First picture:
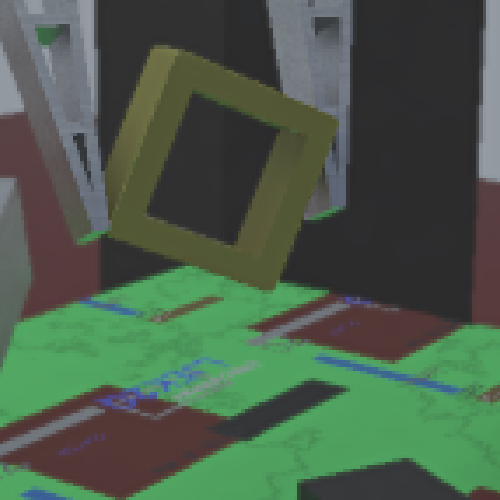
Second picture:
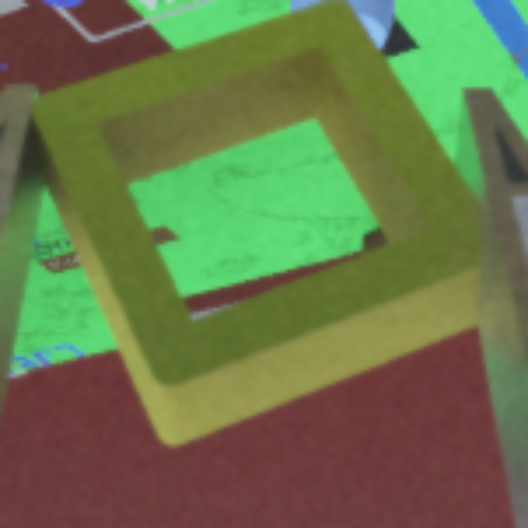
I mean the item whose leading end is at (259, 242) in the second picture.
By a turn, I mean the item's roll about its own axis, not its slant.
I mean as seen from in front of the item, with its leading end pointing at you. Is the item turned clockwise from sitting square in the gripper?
yes
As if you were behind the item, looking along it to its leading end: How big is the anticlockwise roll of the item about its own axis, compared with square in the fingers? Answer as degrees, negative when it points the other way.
24
